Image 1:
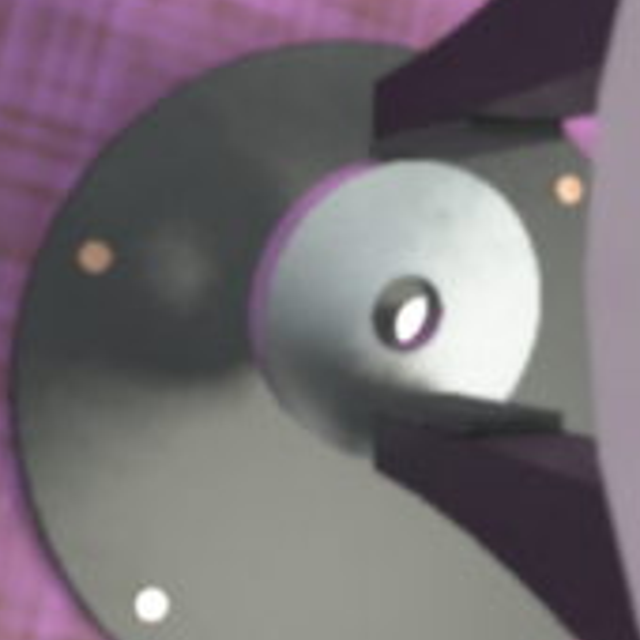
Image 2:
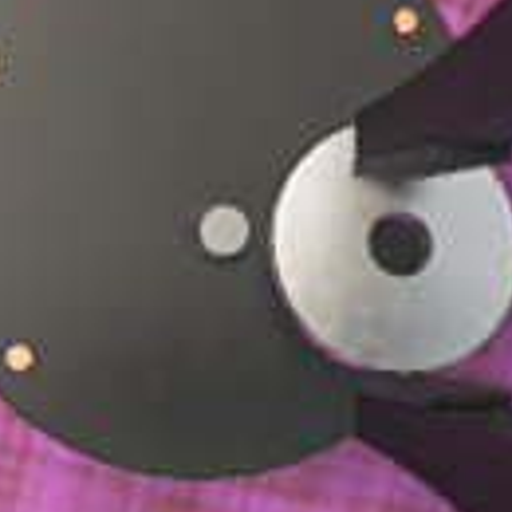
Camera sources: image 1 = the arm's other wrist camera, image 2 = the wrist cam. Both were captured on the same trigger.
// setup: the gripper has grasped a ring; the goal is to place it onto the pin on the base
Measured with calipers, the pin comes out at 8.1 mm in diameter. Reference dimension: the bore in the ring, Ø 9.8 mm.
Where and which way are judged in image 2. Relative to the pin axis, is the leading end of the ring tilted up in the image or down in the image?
Down
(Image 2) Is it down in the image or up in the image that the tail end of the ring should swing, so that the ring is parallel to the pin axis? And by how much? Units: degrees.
Down, 14°
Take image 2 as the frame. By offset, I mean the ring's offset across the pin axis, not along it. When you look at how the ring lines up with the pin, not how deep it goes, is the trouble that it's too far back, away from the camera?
Yes
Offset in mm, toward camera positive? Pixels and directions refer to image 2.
-18 mm
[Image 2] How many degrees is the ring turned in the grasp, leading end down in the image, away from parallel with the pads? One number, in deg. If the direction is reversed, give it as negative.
10
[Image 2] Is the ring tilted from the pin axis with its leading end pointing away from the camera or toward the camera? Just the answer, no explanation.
Away
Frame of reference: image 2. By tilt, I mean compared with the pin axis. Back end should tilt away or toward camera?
away
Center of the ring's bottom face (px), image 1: [389, 306]
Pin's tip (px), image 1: [424, 327]
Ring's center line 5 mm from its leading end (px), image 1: [407, 314]
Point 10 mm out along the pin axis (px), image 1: [452, 324]
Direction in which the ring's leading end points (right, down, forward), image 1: [-0.41, -0.18, 0.89]
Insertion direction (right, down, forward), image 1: [-0.33, 0.07, 0.94]
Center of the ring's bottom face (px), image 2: [391, 250]
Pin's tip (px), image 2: [224, 230]
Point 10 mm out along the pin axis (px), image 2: [239, 232]
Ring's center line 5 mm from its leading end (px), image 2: [400, 243]
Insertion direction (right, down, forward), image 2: [-0.32, -0.07, 0.94]
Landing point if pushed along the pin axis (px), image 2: [324, 241]
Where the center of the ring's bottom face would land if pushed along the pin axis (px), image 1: [311, 317]
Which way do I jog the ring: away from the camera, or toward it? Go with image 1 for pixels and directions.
away
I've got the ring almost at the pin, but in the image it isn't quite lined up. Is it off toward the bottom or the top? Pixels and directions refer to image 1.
top
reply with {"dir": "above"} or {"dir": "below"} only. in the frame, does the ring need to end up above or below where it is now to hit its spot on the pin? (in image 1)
{"dir": "below"}
